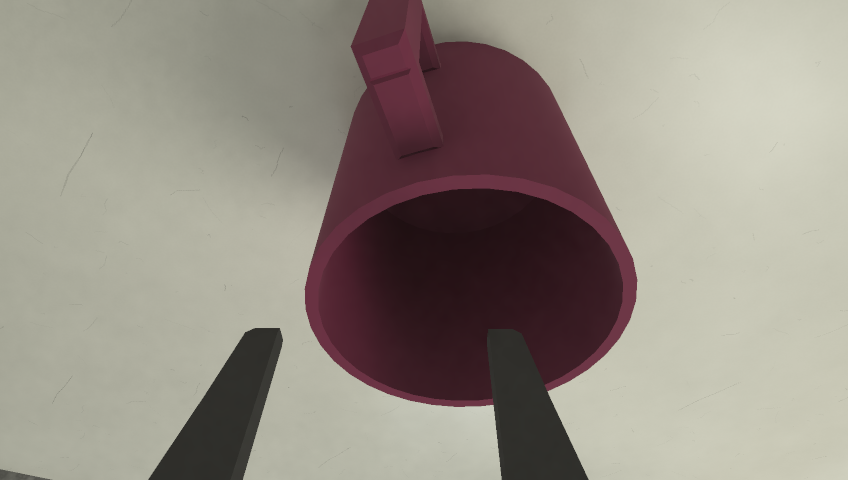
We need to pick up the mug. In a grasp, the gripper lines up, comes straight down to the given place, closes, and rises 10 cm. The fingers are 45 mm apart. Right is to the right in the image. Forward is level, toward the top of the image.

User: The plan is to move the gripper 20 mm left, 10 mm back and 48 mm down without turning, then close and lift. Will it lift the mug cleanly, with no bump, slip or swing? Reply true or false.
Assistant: true
